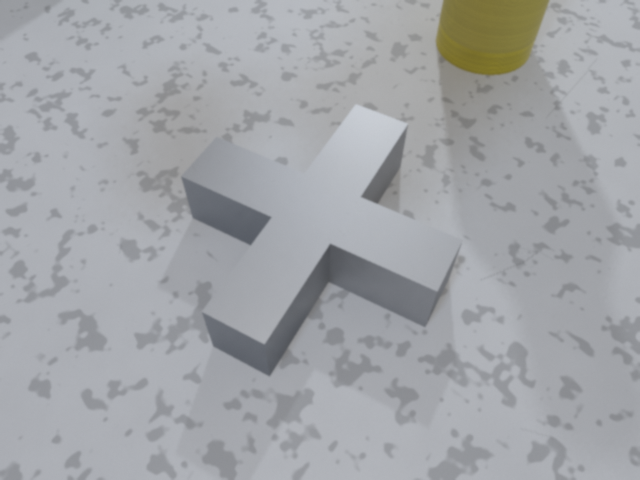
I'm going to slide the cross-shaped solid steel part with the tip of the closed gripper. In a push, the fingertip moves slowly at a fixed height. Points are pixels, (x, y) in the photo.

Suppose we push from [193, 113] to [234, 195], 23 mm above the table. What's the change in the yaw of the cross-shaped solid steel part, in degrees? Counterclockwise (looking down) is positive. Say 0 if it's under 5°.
19
